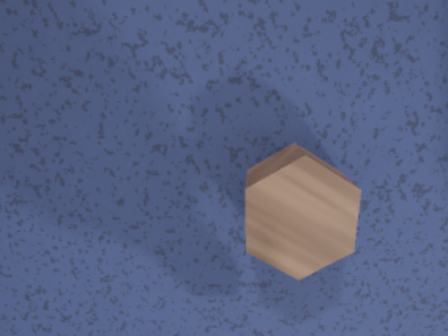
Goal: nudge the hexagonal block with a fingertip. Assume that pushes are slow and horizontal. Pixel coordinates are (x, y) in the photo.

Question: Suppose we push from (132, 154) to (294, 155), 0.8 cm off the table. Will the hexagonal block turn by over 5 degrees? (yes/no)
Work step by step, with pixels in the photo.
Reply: In the photo, it goes mostly right.
The center of mass is at (296, 207). Projected to the push's height, it's at (294, 201).
The push's line passes above the center of mass.
Pushing right, above the center of mass, turns it clockwise.
Answer: yes
